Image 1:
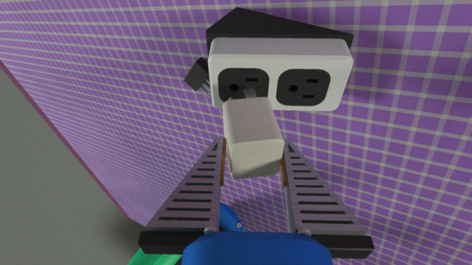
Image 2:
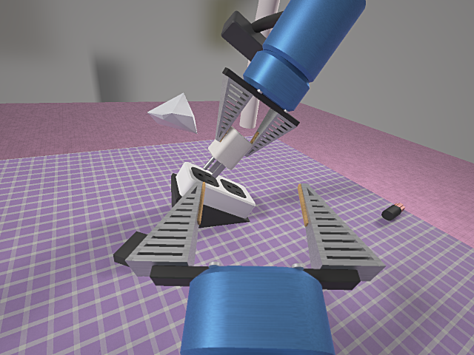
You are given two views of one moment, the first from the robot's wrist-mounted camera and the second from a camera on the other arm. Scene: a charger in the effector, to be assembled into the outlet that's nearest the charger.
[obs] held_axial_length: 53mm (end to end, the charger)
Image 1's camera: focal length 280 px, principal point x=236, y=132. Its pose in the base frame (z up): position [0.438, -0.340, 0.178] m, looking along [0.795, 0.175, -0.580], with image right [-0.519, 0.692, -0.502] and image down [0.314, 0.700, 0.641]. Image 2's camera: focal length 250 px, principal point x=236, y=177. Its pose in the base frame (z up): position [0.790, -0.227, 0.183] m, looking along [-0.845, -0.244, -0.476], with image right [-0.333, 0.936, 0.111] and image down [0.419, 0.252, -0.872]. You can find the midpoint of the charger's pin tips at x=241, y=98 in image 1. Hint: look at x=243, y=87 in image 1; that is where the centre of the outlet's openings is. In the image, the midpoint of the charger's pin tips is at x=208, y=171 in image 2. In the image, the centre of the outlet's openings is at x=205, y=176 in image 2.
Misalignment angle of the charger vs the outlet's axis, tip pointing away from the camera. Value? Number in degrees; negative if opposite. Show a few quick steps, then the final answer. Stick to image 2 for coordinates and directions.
If it were straight, the charger would be seen about 72° from end-on
It's seen about 78° from end-on
Its rear end leans 78 - 72 = 6° away from the camera, so its tip points toward the camera
=> -6

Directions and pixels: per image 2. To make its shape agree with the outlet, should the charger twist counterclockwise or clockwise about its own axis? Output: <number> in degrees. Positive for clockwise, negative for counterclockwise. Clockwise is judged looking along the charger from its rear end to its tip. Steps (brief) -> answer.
Across its tip, its midline runs from x=202, y=167 to x=213, y=175
Matched to the outlet, that would run from x=202, y=168 to x=213, y=175
So it's rolled about 1° clockwise
=> -1

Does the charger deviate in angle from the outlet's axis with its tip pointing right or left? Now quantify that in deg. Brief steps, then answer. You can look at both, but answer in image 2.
Tip at x=208, y=171
50 mm back along its center line: x=239, y=136
If it were straight, that would be at x=233, y=132
The difference has a component of 7.3 px right
At about 0.98 px/mm, that's 7.3 / 0.98 = 7.4 mm
Its rear end leans asin(7.4 / 50) = 9° that way, so its tip points left
=> left, 9 degrees

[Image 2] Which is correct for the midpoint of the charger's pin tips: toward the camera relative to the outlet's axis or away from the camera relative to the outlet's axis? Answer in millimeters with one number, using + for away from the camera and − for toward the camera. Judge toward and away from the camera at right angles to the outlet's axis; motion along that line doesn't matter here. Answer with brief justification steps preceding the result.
Image 2: tip at x=208, y=171, outlet at x=205, y=176
Image 1: tip at x=241, y=98, outlet at x=243, y=87
Let g be the gap along the axis, d the offset away from image 2's camera, and s the offset to the right in image 2
s ≈ 0.0 mm
In image 2 it looks 6.1 mm out along the axis: 0.94 g + 0.34 d = 6.1
In image 1 it looks 6.7 mm out along the axis: 0.62 g - 0.72 d + 0.31 s = 6.7
Solving: g = 7.5 mm, d = -2.8 mm
=> -2.8
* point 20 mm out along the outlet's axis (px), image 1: x=242, y=108
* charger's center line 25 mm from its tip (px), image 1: x=247, y=124
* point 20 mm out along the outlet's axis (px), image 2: x=214, y=161
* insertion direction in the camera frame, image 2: [-0.53, 0.80, 0.27]
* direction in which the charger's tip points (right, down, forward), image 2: [-0.66, 0.74, 0.14]
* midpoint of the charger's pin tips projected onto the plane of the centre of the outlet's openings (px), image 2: x=204, y=177
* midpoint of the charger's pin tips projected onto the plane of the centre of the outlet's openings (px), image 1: x=241, y=90

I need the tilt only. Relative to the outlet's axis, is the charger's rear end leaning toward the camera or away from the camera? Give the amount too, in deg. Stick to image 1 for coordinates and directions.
toward, 3 degrees

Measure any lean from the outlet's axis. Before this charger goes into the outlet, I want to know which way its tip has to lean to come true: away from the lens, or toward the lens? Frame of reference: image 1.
Toward the lens
